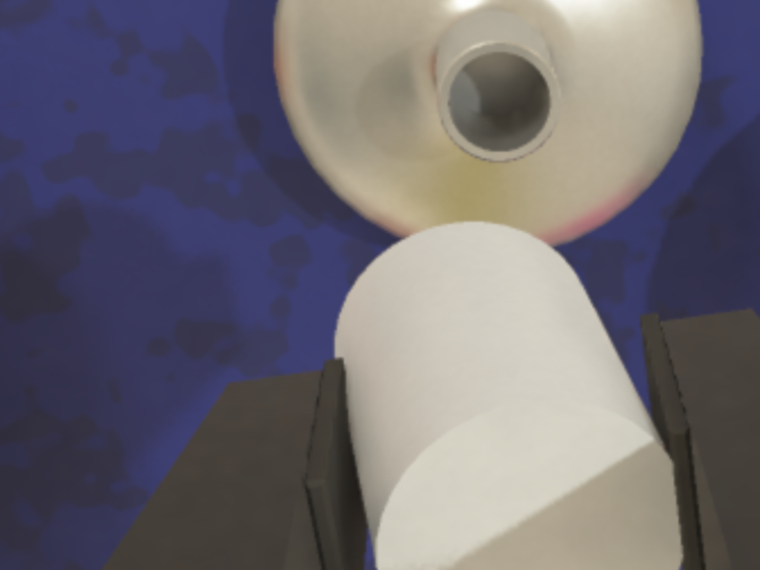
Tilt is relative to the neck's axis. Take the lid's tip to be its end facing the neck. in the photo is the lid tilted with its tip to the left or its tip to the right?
left
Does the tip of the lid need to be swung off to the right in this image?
Yes.
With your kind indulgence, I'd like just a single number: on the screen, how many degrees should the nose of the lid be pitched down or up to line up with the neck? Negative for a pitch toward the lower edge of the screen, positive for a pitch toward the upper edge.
-5°
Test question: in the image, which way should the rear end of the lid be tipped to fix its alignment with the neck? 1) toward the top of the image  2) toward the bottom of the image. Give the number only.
1
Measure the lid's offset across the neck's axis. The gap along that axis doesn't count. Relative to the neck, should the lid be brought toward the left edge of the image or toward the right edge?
It should be brought toward the right edge.
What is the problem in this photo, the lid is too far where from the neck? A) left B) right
A
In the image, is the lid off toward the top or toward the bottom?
Bottom
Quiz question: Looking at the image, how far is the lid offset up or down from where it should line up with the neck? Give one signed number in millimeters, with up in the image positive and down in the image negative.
-4.8 mm
